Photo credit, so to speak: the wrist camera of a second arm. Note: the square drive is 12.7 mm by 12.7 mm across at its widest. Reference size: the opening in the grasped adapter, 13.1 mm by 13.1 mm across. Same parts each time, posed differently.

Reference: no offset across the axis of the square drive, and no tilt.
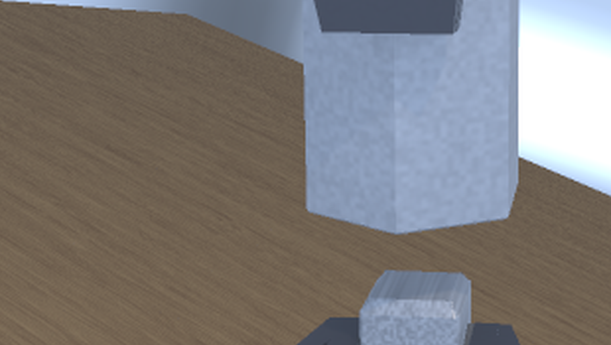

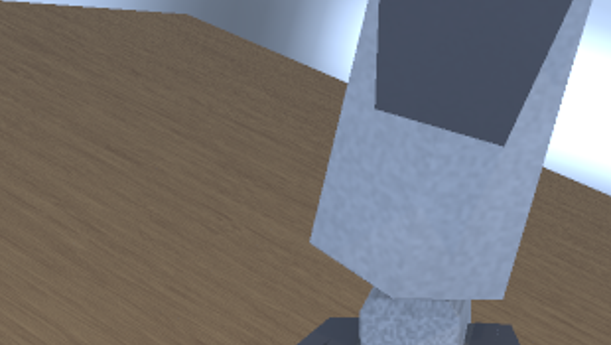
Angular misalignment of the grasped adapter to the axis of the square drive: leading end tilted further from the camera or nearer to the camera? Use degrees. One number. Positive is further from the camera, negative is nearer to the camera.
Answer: 9

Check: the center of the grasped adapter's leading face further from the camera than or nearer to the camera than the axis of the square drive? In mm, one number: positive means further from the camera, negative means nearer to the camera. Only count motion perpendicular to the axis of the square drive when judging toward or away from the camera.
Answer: 0.1

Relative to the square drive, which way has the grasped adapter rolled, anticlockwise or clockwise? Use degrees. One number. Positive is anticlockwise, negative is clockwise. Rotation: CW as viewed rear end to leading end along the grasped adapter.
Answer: 0

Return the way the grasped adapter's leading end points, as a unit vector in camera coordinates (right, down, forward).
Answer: [-0.26, 0.93, 0.27]

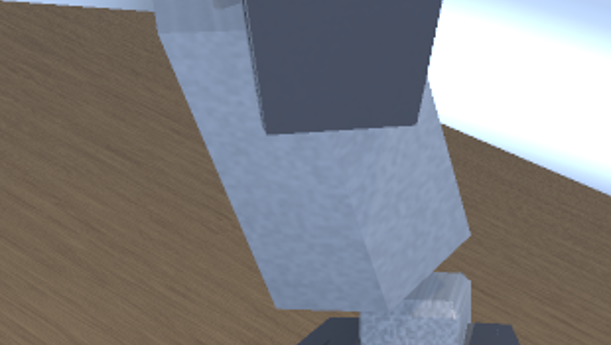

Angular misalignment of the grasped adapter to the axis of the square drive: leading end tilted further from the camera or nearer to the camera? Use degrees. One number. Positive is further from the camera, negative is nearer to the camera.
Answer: 25

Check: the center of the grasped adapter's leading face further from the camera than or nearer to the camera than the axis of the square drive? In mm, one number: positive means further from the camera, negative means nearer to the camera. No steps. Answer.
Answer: -1.6

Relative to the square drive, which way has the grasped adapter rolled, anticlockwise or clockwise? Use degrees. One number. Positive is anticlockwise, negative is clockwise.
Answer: 22

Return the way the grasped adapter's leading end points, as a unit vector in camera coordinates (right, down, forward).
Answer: [0.17, 0.81, 0.56]

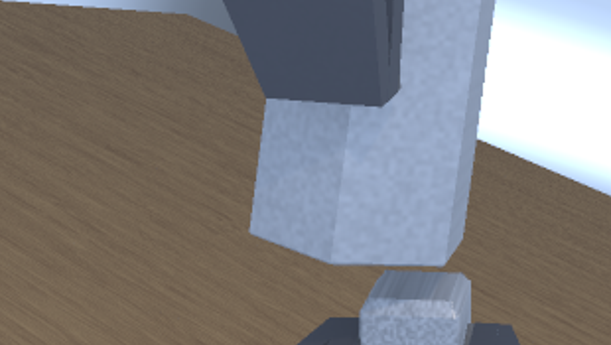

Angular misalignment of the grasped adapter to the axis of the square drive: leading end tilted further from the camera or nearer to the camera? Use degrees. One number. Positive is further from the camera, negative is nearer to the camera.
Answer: -5

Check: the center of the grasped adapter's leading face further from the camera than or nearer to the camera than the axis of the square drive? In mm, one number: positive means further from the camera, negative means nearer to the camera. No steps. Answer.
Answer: 1.3

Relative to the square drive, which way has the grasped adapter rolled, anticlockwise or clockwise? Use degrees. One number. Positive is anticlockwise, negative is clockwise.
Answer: -2

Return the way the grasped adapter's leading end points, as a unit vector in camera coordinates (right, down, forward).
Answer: [-0.14, 0.99, 0.05]

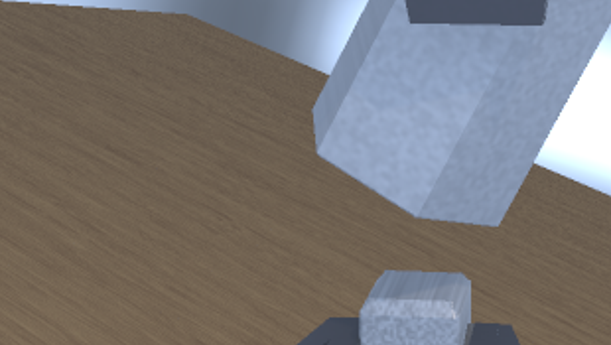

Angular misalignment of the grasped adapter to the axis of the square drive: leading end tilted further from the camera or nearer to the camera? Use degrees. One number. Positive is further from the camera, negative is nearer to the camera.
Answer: 5

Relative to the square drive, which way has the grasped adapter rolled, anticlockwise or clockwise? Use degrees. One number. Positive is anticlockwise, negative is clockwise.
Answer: 18

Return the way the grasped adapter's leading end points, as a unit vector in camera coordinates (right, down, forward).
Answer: [-0.47, 0.87, 0.17]

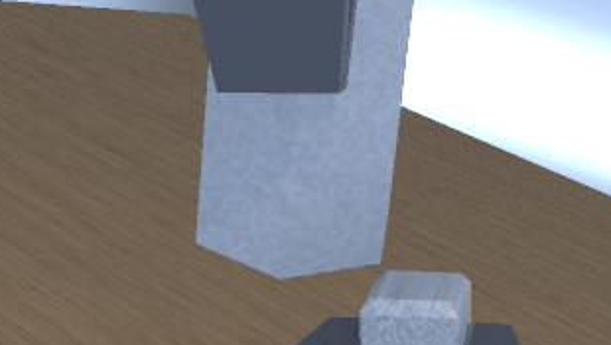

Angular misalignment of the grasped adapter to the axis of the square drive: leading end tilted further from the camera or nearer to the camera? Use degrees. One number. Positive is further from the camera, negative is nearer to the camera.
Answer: 8

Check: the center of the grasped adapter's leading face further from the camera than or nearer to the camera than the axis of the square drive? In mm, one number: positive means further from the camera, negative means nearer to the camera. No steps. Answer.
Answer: 15.7

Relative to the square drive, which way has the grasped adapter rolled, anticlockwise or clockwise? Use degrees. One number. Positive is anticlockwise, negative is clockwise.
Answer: 8

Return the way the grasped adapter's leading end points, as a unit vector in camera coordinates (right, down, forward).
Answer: [-0.14, 0.96, 0.26]
